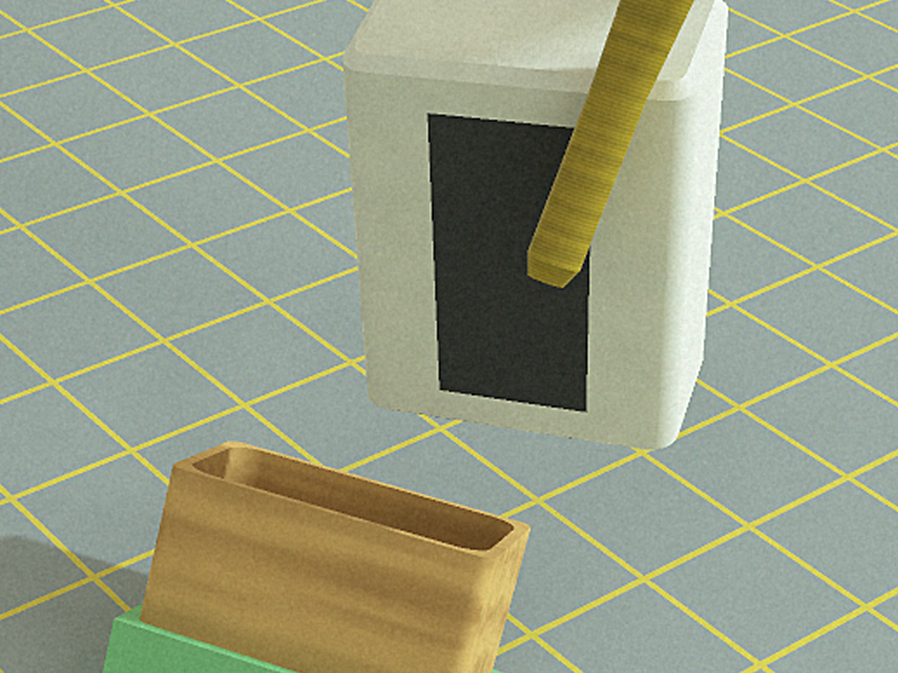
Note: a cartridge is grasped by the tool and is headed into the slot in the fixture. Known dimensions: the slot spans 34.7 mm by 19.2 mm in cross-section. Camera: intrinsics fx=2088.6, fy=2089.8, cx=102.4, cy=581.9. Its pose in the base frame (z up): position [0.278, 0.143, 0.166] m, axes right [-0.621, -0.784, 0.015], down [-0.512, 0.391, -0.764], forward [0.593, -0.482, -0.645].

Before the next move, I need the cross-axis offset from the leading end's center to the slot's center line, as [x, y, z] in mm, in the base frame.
[14.5, 7.4, 0.1]
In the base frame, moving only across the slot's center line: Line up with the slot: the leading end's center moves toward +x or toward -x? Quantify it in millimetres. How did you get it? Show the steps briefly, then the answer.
Move to the right ≈ -16.0 mm, along [-0.80, -0.59, -0.08]
Move away from the viewer ≈ 2.9 mm, along [0.56, -0.71, -0.42]
x: -16.0 × -0.8 + 2.9 × 0.56 = 14.4 mm
Final answer: +x, 14.4 mm
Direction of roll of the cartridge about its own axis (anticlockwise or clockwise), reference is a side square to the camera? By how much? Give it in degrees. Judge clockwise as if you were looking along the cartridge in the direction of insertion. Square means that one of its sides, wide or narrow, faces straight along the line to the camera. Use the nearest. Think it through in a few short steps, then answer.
Across its leading end, its midline runs from (397,363) to (677,404)
Square to the camera, that would run from (390,386) to (681,380)
So it's rolled about 15° clockwise
Final answer: clockwise, 15 degrees
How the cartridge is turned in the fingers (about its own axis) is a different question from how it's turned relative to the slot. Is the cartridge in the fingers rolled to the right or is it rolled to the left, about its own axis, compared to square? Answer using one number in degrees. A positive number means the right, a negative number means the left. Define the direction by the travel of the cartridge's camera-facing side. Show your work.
Across its leading end, its midline runs from (397,363) to (677,404)
Square in the fingers, that would run from (390,388) to (680,377)
So it's rolled about 16° to the left
Final answer: -16
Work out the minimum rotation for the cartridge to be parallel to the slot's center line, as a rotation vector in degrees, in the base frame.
[33, 10, -3]
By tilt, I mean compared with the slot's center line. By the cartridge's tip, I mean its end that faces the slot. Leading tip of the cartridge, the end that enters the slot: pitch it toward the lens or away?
Toward the lens
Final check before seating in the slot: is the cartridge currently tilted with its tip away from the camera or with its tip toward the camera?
It is tilted with its tip 33° away from the camera.
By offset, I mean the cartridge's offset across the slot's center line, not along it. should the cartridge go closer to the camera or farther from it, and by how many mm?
farther from the camera, 2.9 mm
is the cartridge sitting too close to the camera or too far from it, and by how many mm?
too close to the camera, 2.9 mm
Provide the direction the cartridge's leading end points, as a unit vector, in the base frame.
[-0.03, -0.18, -0.98]
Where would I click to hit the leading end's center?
(533,383)
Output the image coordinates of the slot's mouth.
(354,496)
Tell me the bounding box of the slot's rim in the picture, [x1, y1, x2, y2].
[183, 444, 519, 554]
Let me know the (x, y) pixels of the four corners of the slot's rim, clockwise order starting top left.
(183,467), (238,444), (519,524), (484,554)
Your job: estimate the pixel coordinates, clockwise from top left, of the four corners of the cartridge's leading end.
(417,320), (693,358), (662,452), (376,407)
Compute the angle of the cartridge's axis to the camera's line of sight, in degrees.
49 degrees
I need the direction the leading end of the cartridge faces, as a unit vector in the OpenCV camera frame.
[0.15, 0.69, 0.71]
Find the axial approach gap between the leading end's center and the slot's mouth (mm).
17.4 mm
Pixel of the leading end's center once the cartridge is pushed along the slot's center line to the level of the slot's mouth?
(493,535)
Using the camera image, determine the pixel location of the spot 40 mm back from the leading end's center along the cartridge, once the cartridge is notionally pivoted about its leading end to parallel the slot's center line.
(633,6)
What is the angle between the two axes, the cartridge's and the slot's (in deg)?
35 degrees
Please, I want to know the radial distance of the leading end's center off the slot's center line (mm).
16.2 mm
